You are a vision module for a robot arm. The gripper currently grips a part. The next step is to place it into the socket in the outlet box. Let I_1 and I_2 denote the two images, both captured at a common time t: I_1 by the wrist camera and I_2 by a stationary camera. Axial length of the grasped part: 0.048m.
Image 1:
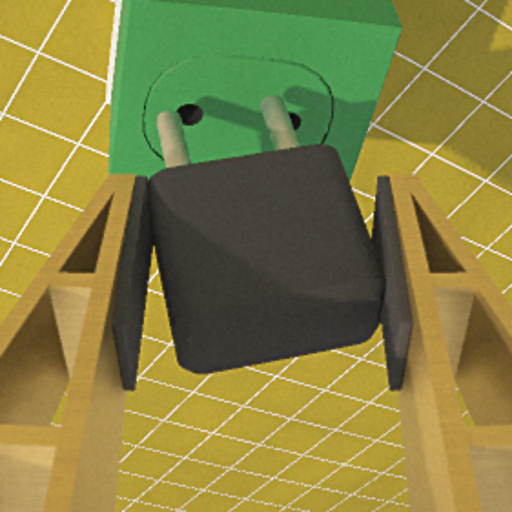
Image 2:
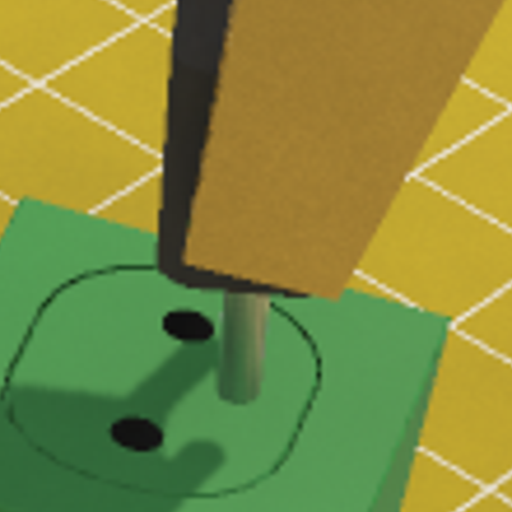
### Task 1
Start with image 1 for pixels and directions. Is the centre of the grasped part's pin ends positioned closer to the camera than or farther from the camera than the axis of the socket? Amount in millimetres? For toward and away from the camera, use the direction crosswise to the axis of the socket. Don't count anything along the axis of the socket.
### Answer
7.3 mm closer
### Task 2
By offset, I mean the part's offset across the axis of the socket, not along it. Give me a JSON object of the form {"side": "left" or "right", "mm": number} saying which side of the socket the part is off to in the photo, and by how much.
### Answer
{"side": "left", "mm": 3.2}
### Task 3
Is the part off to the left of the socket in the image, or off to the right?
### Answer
It's off to the left.
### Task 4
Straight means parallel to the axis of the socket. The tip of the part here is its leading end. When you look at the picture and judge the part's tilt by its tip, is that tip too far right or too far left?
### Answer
The tip is too far left.
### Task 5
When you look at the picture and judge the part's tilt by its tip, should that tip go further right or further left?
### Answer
The tip should go further right.
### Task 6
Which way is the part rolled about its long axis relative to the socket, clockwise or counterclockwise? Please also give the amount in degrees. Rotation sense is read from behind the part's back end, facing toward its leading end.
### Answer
11 degrees counterclockwise
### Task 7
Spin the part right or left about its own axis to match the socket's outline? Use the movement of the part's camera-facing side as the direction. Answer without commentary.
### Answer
Right
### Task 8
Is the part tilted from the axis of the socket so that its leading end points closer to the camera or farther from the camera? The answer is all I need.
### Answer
Closer
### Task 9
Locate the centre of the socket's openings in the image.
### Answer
x=238, y=118
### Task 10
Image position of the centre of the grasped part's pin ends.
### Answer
x=219, y=109
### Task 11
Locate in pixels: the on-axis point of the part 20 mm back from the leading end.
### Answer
x=243, y=192
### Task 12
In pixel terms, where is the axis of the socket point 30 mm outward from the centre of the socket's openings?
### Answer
x=254, y=233
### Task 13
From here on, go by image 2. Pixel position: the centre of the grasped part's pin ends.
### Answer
x=246, y=324
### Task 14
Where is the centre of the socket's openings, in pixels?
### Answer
x=163, y=379
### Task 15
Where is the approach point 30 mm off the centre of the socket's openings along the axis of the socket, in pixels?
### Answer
x=217, y=132
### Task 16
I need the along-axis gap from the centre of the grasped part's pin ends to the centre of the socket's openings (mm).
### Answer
5.5
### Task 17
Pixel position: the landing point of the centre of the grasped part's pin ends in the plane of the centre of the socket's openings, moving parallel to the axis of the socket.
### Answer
x=236, y=368
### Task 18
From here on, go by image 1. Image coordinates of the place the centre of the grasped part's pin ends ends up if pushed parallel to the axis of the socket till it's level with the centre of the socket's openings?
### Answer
x=217, y=90
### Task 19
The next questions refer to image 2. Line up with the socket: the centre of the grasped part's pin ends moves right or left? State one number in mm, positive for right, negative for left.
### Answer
-6.9
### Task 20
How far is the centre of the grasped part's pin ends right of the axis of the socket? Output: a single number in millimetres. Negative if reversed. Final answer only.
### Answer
6.9
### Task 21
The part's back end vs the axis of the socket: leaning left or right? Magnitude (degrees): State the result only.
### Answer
6 degrees left
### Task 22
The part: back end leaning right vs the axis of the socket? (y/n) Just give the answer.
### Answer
No
